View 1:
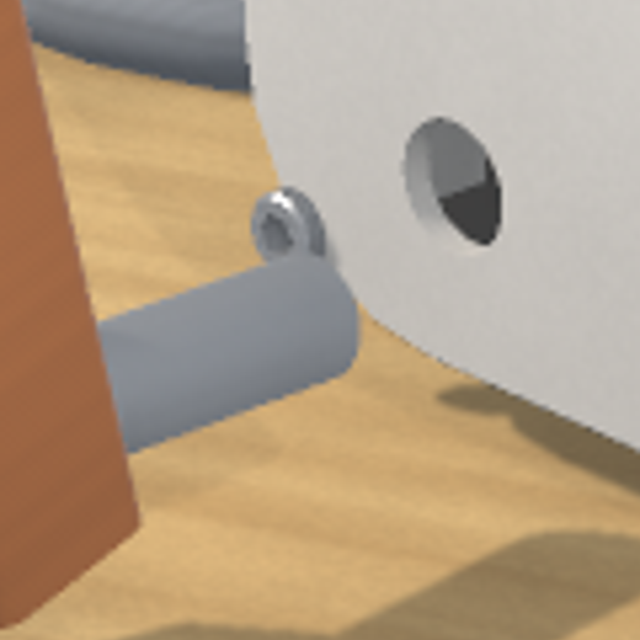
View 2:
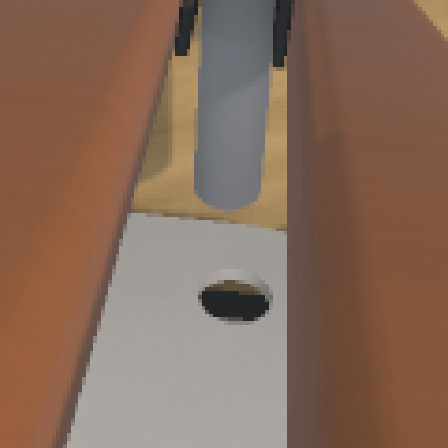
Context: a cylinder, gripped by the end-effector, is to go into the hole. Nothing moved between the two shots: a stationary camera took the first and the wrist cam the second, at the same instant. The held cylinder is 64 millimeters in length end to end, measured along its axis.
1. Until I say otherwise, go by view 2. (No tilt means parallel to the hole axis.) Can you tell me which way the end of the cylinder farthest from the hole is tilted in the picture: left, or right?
Left
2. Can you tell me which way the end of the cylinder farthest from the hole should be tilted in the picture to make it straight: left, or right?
Right
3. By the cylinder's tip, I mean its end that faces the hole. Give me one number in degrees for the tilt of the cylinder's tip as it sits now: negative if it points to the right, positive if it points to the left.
-2°
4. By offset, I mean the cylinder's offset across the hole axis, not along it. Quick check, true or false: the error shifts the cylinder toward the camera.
False
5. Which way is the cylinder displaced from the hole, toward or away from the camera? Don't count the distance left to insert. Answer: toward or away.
away
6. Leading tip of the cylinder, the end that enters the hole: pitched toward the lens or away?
Away
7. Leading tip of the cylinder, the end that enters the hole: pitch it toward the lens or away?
Toward the lens
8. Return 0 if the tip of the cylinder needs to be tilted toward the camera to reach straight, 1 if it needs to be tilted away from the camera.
0
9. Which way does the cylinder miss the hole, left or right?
left
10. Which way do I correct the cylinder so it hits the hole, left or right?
right
